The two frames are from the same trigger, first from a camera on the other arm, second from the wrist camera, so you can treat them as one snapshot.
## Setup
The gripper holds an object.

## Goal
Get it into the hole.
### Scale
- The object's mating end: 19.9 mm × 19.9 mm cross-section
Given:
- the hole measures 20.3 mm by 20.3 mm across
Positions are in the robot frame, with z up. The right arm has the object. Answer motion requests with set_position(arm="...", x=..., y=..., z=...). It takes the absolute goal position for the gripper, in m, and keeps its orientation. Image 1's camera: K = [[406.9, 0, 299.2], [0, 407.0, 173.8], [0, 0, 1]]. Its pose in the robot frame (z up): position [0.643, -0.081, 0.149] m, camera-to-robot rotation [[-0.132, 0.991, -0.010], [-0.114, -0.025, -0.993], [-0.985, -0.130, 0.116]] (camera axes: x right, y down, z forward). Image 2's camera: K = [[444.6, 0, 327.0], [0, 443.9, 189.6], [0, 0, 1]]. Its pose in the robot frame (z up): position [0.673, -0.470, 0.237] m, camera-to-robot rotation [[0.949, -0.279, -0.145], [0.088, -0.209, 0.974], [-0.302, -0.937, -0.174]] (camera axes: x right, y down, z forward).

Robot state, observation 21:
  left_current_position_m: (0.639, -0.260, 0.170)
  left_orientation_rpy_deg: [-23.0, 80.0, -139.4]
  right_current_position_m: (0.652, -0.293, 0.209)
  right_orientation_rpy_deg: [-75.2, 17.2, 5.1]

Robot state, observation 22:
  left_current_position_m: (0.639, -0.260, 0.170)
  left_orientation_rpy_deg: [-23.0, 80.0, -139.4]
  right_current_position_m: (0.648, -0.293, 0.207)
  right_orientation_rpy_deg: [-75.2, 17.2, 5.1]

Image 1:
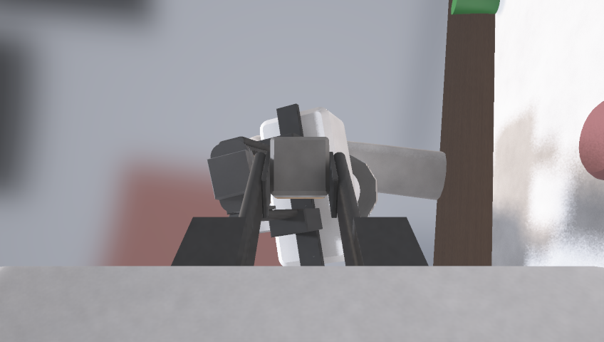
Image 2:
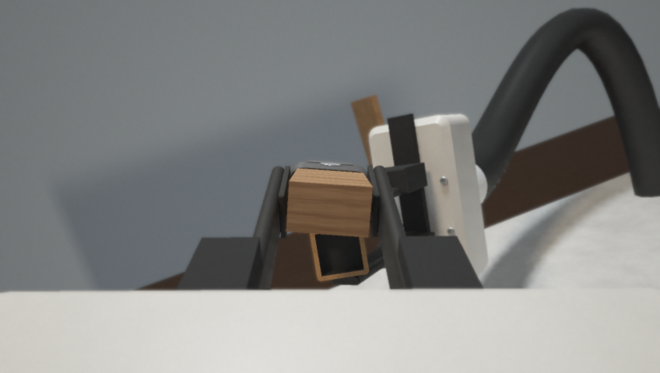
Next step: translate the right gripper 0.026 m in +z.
set_position(arm="right", x=0.648, y=-0.293, z=0.233)

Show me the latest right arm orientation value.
[-75.2, 17.2, 5.1]

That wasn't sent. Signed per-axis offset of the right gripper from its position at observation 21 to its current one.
(-0.004, 0.000, -0.002)

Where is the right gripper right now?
(0.648, -0.293, 0.207)
